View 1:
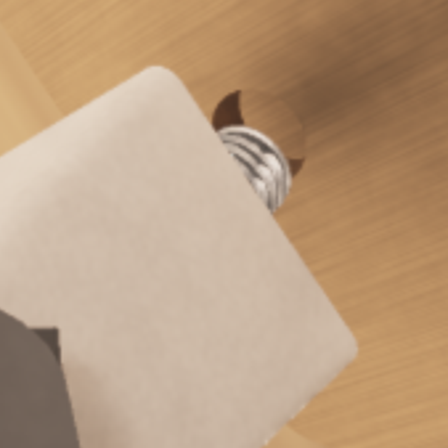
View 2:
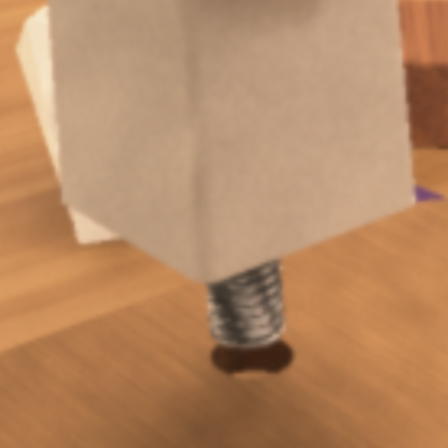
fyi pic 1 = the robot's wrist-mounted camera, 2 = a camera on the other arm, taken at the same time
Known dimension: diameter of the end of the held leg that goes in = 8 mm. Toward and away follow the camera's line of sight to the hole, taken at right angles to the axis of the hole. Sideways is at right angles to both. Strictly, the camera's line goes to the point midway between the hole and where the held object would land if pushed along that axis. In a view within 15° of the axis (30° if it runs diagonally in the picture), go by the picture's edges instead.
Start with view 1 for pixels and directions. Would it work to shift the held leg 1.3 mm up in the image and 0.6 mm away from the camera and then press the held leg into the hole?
No. Tilt the held leg's tail end 3° toward the camera, pivoting on its tip. Then make that move, and guide it straight in.
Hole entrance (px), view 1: (258, 137)
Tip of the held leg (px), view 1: (250, 166)
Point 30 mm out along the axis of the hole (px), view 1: (53, 326)
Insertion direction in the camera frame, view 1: [0.63, -0.56, 0.54]
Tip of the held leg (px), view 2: (247, 331)
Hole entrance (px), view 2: (252, 355)
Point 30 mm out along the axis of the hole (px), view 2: (243, 82)
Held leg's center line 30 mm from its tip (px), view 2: (224, 46)
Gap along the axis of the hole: 3.8 mm
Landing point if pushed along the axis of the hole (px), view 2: (248, 362)
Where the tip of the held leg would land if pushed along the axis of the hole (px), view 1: (273, 145)
